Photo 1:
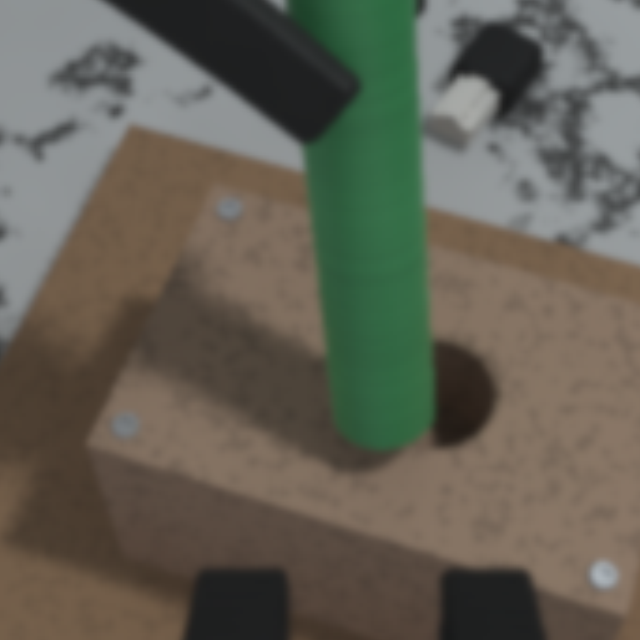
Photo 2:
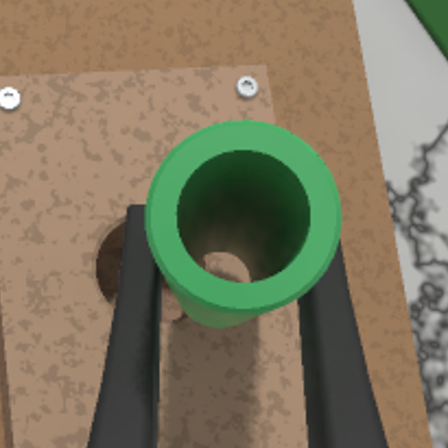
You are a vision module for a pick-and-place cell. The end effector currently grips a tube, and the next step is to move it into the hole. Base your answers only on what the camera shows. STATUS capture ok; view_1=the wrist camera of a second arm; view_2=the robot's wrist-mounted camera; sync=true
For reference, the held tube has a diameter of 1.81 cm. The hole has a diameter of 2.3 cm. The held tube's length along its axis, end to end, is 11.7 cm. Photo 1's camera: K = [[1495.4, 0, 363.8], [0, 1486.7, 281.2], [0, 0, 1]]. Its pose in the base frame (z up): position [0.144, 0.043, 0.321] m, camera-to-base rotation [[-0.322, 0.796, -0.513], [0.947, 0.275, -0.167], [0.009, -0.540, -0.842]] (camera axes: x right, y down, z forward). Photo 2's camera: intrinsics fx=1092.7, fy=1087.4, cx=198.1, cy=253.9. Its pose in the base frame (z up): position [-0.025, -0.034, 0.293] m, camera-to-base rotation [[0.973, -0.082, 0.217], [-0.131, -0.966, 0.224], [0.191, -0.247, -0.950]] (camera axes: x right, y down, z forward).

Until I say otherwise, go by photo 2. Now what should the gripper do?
Tilt the tube's back end 11 deg right and 10 deg up in the image, pivoting on its bottom. Move the tube 12 mm left and 4 mm up in the image. Then slide it straight in.
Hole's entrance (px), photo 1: (433, 390)
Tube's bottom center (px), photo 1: (383, 410)
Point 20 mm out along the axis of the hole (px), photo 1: (439, 335)
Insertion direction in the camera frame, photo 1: [-0.01, 0.54, 0.84]
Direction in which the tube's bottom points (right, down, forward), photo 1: [0.06, 0.73, 0.68]
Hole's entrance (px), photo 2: (152, 268)
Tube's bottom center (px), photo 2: (219, 282)
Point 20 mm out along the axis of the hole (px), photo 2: (168, 243)
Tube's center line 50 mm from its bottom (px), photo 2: (225, 265)
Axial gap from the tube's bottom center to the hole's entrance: 9 mm
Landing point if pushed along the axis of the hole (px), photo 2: (210, 292)
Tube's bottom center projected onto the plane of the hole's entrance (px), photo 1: (383, 433)
